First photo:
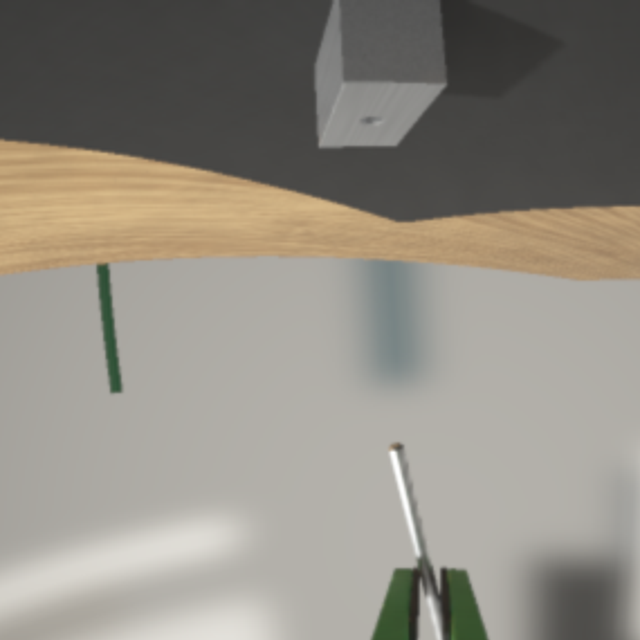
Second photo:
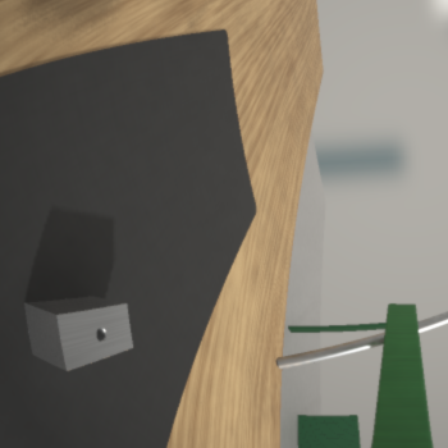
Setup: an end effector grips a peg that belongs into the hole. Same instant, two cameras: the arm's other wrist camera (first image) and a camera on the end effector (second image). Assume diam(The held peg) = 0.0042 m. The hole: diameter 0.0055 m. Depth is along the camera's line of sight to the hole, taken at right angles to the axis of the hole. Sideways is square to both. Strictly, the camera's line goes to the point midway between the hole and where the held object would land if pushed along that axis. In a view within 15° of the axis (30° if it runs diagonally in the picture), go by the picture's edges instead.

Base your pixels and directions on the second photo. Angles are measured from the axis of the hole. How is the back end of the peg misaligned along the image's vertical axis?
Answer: Tilted up
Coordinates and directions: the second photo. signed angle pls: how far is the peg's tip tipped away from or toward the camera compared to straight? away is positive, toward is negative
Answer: -3.6°
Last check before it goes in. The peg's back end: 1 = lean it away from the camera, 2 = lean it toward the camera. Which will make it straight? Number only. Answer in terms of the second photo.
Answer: 2
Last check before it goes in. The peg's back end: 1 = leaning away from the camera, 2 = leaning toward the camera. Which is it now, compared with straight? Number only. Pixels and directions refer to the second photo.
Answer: 1
